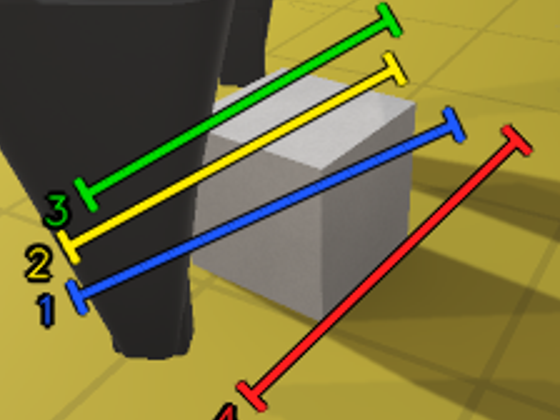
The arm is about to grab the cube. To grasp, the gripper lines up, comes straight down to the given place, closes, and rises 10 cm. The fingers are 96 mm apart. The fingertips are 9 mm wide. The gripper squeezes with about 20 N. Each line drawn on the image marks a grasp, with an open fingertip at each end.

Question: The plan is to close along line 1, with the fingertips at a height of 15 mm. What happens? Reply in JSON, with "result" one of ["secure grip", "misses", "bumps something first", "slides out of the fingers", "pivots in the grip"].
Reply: {"result": "secure grip"}
